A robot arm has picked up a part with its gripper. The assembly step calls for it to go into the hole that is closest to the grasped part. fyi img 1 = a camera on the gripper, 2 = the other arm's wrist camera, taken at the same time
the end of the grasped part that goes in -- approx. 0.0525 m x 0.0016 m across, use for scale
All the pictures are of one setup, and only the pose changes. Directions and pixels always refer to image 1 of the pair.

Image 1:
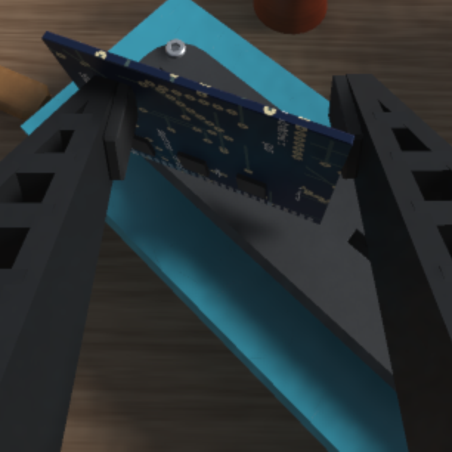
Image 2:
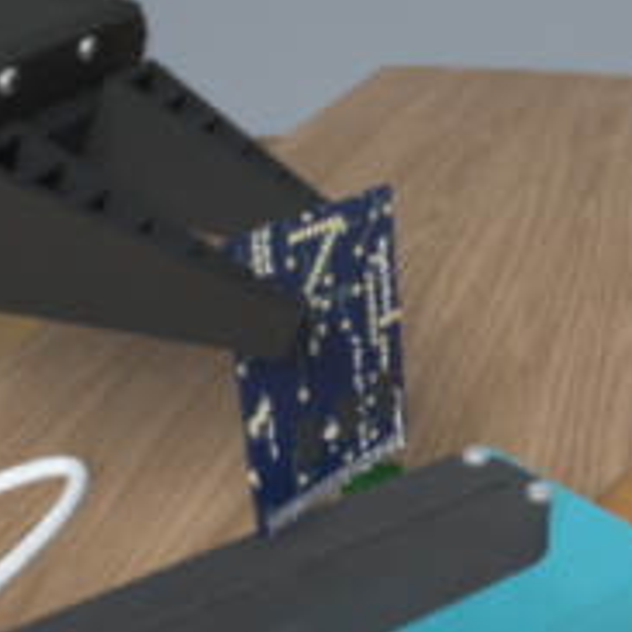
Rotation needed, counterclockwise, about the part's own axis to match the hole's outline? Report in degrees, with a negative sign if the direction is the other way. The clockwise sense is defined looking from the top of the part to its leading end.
-20
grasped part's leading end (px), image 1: (218, 182)
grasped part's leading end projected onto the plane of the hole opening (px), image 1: (219, 189)
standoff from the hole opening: 6.1 mm

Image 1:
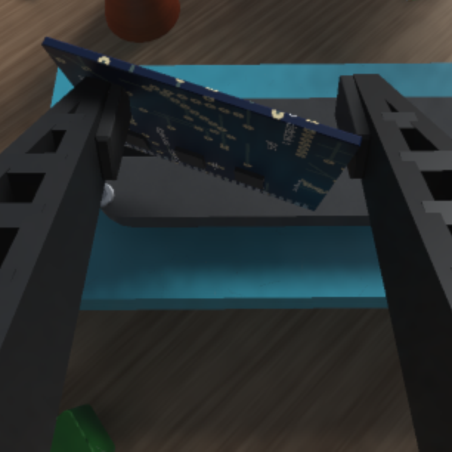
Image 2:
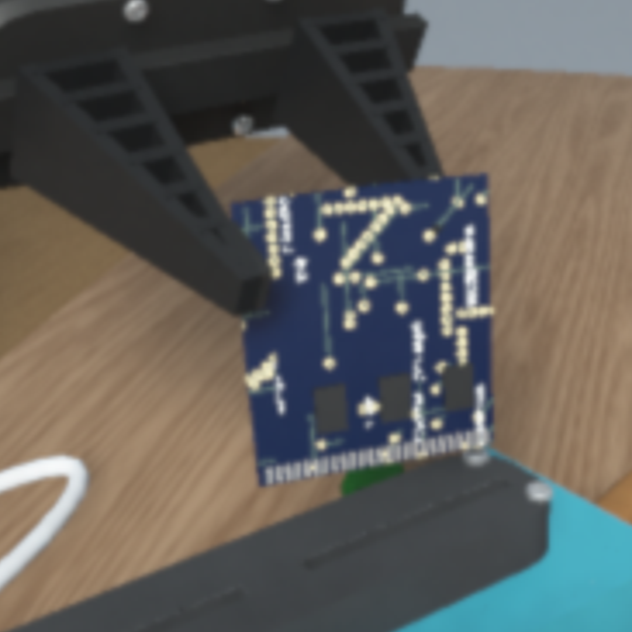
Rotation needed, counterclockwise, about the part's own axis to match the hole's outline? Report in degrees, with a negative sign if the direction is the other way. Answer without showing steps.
19
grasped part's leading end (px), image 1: (213, 173)
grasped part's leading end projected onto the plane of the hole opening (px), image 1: (215, 183)
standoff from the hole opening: 10.2 mm

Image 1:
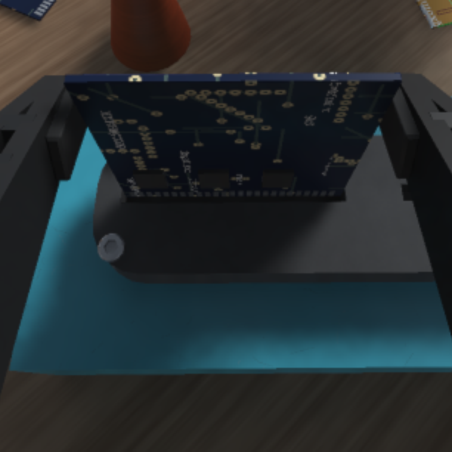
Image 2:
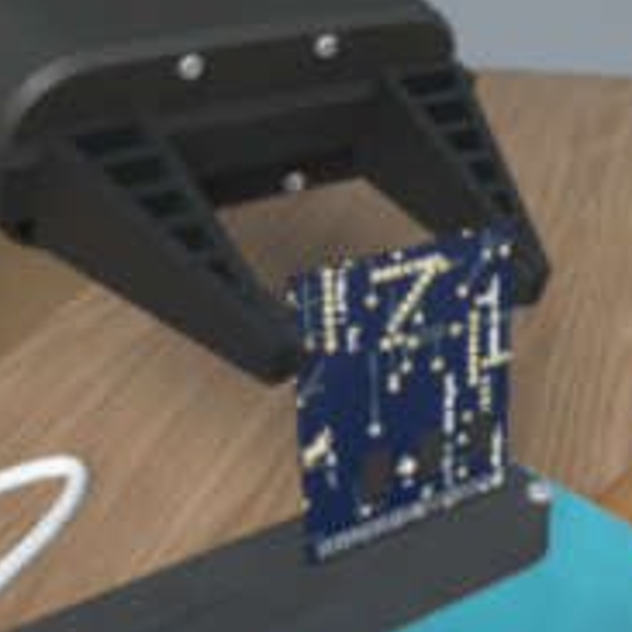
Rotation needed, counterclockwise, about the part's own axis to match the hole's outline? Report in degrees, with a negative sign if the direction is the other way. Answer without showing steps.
0
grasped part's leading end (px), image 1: (233, 193)
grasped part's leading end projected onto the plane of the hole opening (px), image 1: (233, 193)
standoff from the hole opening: 0.3 mm

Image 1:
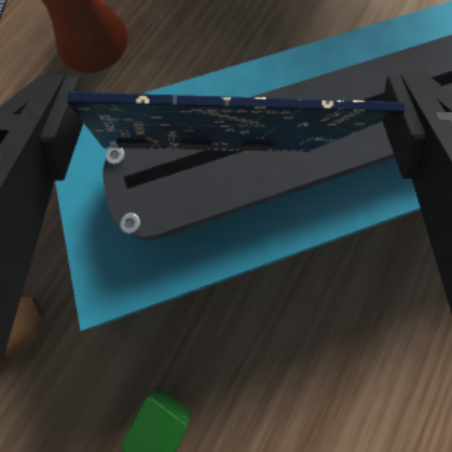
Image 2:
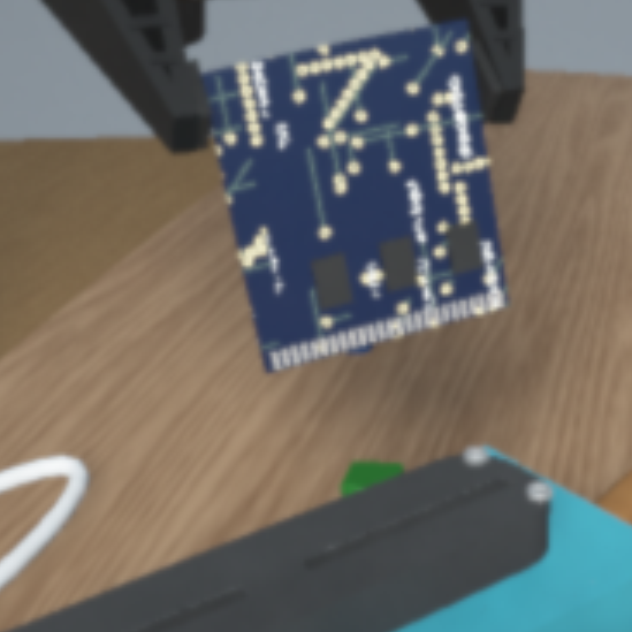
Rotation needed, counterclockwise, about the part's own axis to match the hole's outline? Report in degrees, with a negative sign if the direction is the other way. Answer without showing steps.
18
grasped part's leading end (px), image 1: (208, 146)
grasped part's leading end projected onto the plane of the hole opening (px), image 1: (211, 176)
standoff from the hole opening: 39.7 mm

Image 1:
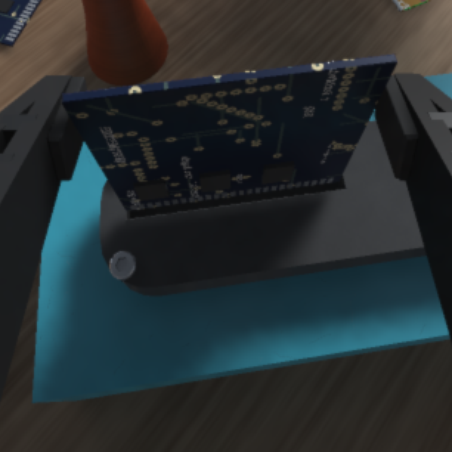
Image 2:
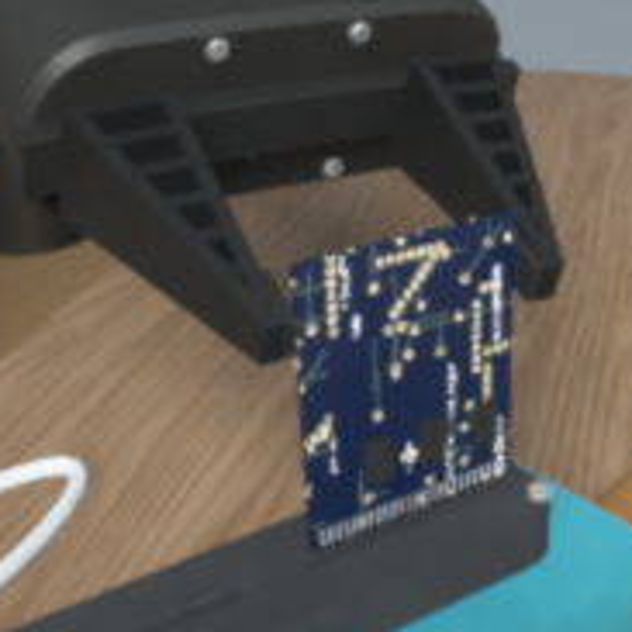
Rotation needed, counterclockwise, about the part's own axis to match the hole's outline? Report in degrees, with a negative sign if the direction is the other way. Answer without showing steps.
0
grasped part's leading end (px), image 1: (233, 193)
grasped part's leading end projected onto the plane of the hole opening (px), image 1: (233, 196)
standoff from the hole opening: 2.8 mm

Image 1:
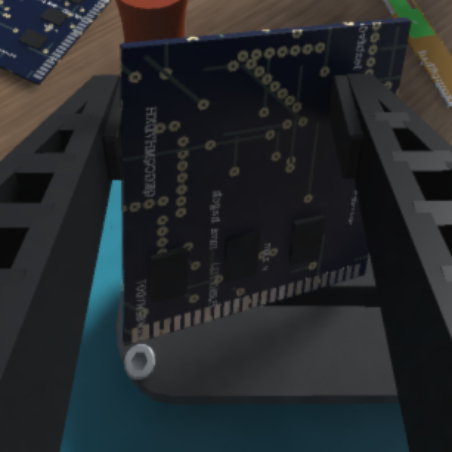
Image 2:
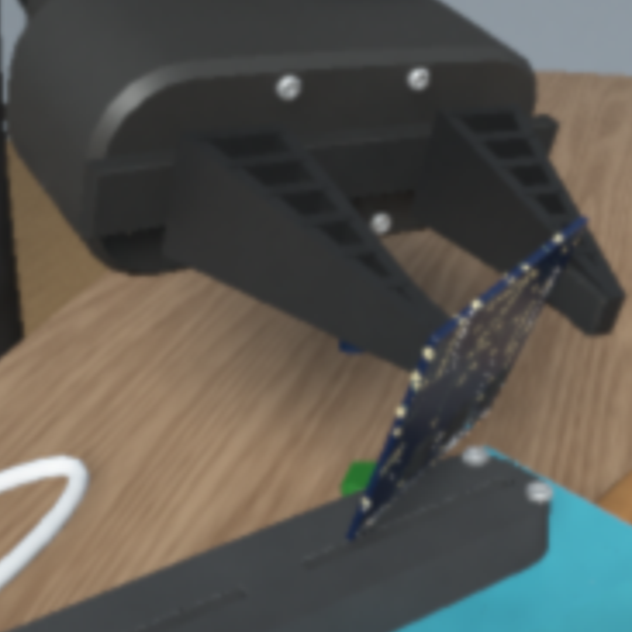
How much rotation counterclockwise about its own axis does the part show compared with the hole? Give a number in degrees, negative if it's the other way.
19
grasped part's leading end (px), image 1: (253, 305)
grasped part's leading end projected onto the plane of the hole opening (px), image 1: (249, 315)
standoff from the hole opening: 8.4 mm
